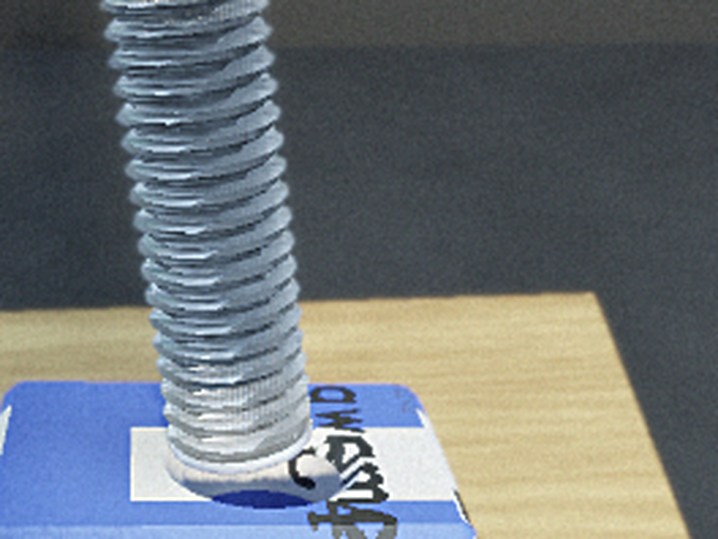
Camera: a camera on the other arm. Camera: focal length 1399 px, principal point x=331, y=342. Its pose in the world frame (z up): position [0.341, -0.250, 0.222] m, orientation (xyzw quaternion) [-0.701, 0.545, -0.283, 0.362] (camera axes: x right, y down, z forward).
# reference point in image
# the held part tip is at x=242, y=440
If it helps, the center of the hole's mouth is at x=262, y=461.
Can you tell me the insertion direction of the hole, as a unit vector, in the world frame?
[-0.24, 0.00, -0.97]

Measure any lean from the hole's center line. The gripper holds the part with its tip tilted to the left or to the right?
The tip is tilted to the right.

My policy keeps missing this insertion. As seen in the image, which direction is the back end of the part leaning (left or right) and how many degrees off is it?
Left, 9 degrees

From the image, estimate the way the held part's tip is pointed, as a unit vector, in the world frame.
[-0.16, -0.14, -0.98]

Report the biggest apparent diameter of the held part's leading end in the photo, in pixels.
133

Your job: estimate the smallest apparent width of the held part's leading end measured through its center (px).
63

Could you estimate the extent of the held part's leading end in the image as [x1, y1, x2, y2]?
[176, 410, 308, 474]

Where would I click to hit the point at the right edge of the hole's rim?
x=342, y=464

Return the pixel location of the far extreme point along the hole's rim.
x=264, y=426

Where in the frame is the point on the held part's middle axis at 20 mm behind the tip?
x=219, y=269

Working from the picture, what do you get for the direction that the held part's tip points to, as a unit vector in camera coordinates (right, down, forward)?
[0.09, 0.91, 0.42]

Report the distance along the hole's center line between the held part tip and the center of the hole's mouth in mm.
2 mm

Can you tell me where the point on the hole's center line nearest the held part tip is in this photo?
x=263, y=443

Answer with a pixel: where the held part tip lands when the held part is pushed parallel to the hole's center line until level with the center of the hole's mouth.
x=241, y=458

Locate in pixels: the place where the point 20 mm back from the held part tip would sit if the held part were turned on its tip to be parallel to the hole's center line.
x=249, y=266
